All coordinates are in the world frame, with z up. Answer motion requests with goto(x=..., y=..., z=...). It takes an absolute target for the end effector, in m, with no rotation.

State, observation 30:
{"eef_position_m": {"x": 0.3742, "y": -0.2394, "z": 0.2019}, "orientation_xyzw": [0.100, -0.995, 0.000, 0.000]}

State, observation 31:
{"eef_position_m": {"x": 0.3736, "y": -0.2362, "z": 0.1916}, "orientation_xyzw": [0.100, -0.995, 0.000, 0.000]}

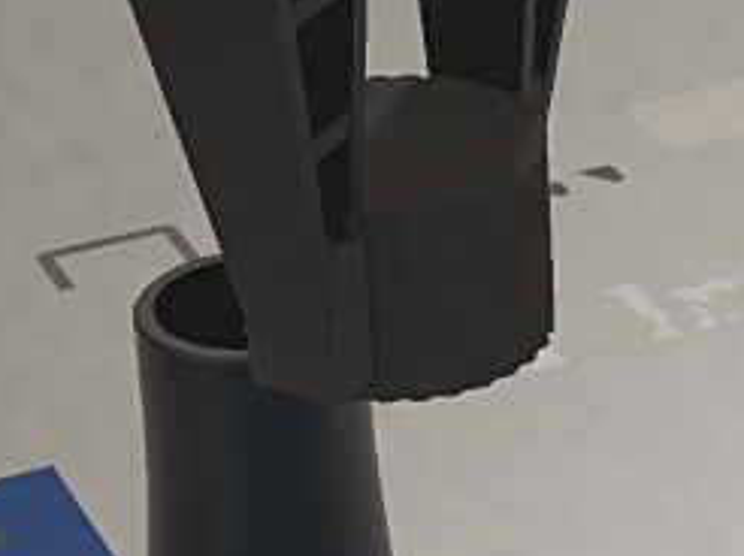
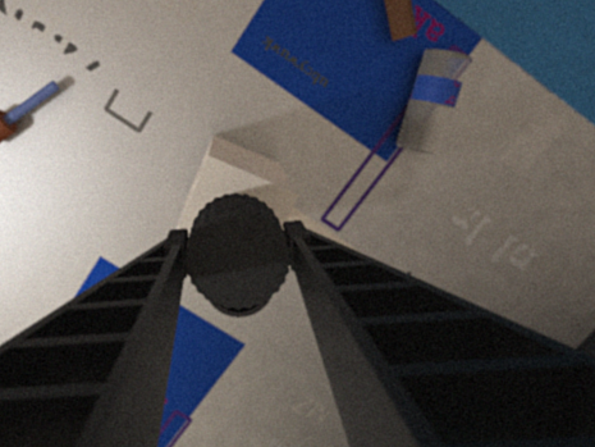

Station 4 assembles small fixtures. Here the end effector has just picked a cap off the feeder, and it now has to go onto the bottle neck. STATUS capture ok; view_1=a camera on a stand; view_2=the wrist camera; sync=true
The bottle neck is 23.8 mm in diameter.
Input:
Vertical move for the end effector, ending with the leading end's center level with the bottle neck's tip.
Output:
goto(x=0.3736, y=-0.2362, z=0.1900)

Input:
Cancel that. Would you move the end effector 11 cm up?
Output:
goto(x=0.3736, y=-0.2362, z=0.3016)

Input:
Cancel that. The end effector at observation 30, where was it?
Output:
{"x": 0.3742, "y": -0.2394, "z": 0.2019}
